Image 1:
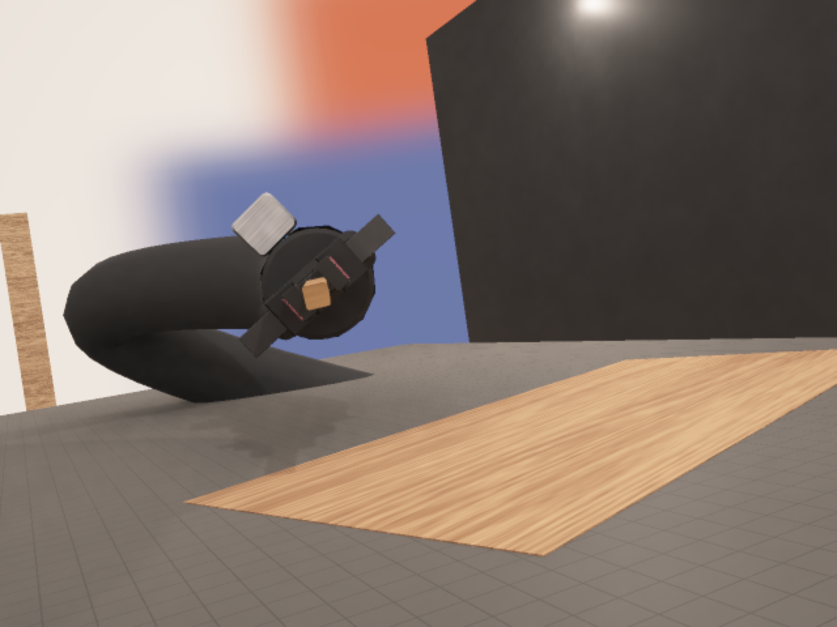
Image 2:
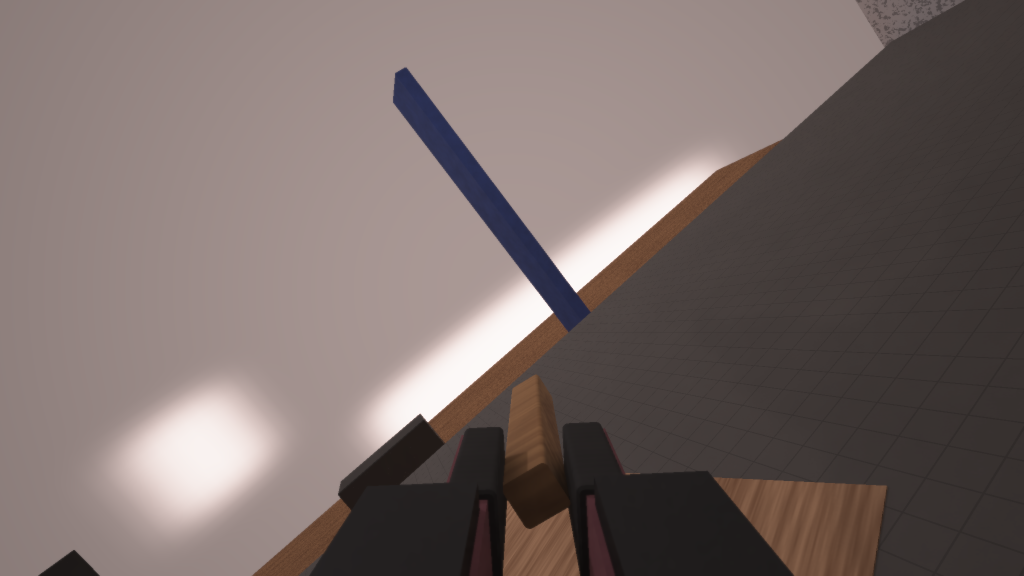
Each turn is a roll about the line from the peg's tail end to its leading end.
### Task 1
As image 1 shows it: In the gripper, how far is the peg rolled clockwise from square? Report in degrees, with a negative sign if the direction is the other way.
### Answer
+29

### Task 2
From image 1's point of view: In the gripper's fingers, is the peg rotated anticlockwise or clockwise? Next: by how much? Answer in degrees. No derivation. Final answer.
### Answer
clockwise, 29°
